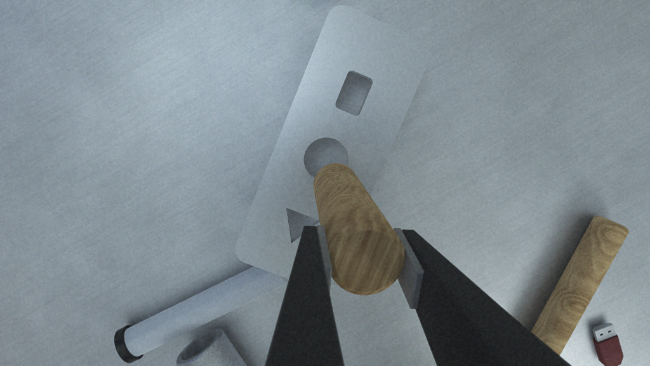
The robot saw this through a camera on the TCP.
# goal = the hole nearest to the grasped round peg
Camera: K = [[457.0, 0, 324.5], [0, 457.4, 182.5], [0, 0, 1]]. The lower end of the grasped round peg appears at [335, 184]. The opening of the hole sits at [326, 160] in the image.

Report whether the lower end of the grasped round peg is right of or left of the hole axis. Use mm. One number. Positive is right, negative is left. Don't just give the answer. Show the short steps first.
Leading end at [335, 184], hole at [326, 160]
Gap along the axis ≈ 25.9 mm
Pushed straight in, it lands at [331, 176]
Its miss has a component of 5.2 px right
Scale that way ≈ 1.81 px/mm
Offset = 5.2 / 1.81 = 2.9 mm
Final answer: +2.9

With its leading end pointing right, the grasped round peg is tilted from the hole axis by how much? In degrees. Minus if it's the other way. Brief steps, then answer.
Leading end at [335, 184]
50 mm back along its center line: [346, 211]
If it were straight, that would be at [346, 205]
The difference has a component of 0.2 px right
At about 2.55 px/mm, that's 0.2 / 2.55 = 0.1 mm
Its rear end leans asin(0.1 / 50) = 0° that way
Final answer: 0

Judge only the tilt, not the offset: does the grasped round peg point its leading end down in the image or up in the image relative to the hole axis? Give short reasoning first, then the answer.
Leading end at [335, 184]
50 mm back along its center line: [346, 211]
If it were straight, that would be at [346, 205]
The difference has a component of 5.3 px down in the image
At about 2.5 px/mm, that's 5.3 / 2.5 = 2.1 mm
Its rear end leans asin(2.1 / 50) = 2° that way, so its leading end points up in the image
Final answer: up

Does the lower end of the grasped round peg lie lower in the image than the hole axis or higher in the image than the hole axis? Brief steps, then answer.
Leading end at [335, 184], hole at [326, 160]
Gap along the axis ≈ 25.9 mm
Pushed straight in, it lands at [331, 176]
Its miss has a component of 16.4 px down in the image
Scale that way ≈ 1.8 px/mm
Offset = 16.4 / 1.8 = 9.1 mm
Final answer: lower

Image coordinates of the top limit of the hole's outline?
[326, 137]

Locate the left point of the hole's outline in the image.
[303, 160]

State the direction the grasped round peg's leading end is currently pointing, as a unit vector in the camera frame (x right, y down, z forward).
[-0.06, -0.21, 0.98]

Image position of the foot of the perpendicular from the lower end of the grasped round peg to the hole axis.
[329, 166]

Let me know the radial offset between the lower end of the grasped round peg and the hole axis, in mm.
9.6 mm
